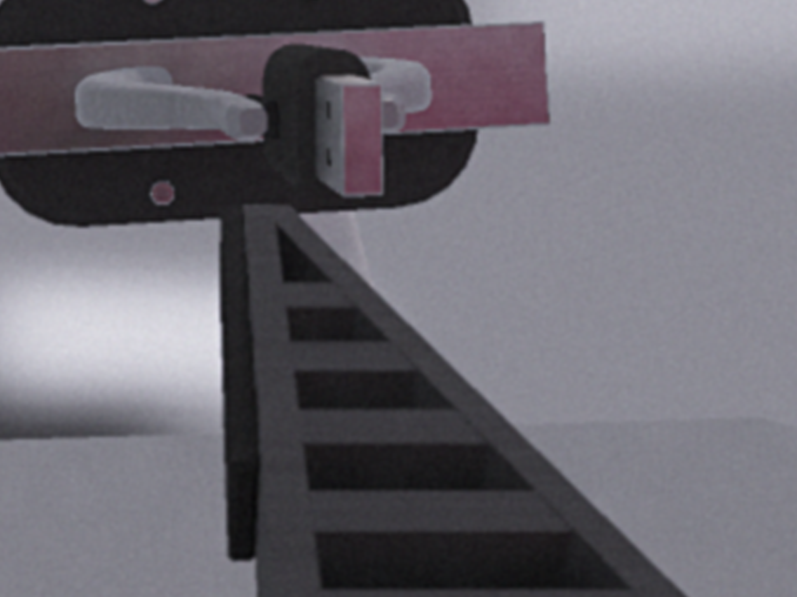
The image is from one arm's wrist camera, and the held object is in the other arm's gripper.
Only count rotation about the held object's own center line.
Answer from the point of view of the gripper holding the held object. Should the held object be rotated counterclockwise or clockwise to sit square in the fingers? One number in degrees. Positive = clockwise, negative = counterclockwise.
2

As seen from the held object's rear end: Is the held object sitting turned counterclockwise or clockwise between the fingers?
counterclockwise
